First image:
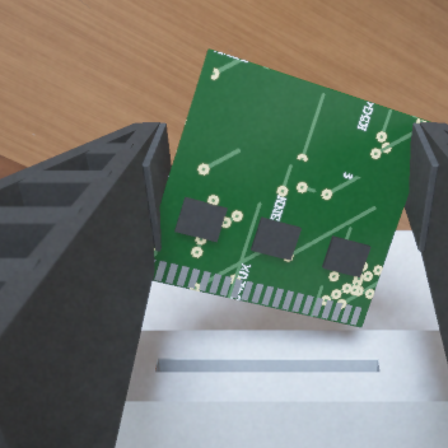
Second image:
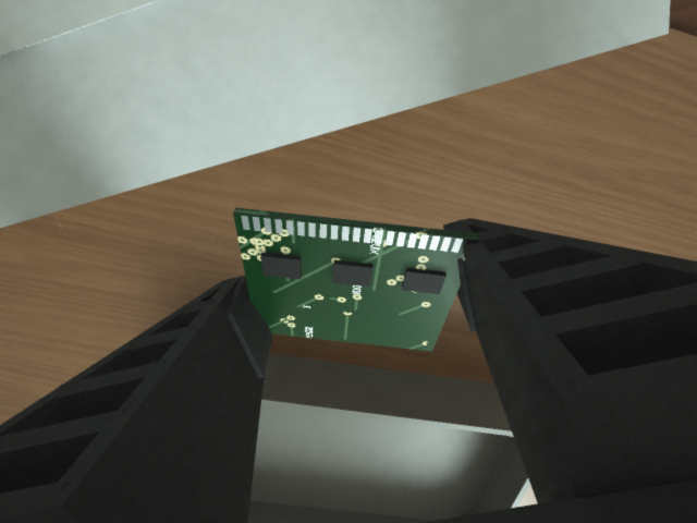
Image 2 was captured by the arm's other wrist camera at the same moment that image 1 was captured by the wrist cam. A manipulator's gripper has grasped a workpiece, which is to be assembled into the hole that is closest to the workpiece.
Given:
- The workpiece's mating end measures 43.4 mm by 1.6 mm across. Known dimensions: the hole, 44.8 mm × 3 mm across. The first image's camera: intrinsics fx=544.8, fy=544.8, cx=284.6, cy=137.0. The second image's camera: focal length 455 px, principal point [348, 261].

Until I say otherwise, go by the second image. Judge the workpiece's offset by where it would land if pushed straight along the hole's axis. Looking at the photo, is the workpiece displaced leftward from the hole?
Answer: No

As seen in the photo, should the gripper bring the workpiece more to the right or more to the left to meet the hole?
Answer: It should bring it more to the left.

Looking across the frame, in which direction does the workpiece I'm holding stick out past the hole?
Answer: To the right.

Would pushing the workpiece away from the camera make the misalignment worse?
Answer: No

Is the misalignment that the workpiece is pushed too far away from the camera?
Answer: No

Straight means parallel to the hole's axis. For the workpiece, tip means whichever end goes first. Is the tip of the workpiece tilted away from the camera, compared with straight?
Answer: No

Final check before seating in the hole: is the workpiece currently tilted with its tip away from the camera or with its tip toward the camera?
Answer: It is tilted with its tip 25° toward the camera.

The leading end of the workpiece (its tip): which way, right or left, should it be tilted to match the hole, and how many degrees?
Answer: Left, 15°

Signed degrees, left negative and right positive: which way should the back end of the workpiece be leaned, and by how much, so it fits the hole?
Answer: +15°
